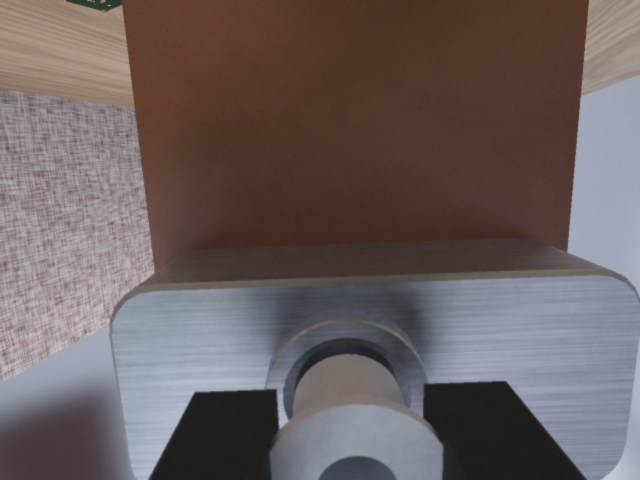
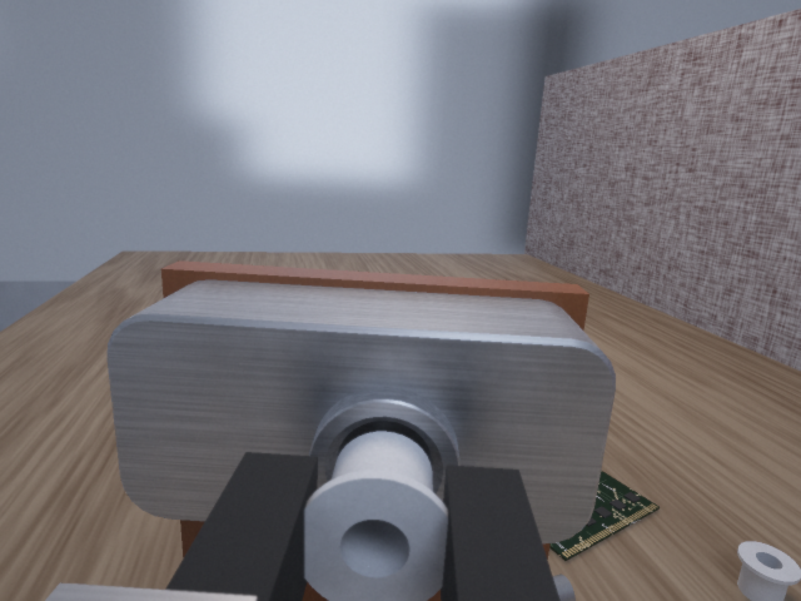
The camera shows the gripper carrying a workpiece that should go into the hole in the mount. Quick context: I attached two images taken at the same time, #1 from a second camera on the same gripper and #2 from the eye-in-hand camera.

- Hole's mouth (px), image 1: (347, 397)
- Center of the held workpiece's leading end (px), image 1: (347, 403)
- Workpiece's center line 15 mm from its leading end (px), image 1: (354, 469)
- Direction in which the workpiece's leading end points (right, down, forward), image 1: [-0.01, -0.20, 0.98]
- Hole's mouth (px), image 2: (383, 469)
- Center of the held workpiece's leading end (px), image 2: (383, 475)
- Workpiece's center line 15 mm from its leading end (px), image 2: (376, 530)
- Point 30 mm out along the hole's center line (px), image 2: (368, 600)
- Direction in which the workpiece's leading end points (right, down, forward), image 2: [0.03, -0.26, 0.96]
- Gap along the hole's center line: 1.8 mm
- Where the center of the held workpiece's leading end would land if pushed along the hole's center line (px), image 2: (383, 469)
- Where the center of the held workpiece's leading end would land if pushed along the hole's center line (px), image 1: (346, 397)

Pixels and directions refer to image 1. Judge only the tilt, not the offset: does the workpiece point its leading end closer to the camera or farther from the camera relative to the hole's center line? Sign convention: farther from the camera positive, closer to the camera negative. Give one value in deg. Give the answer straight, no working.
0

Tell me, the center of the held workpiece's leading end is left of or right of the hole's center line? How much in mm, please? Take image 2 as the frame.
0.0 mm
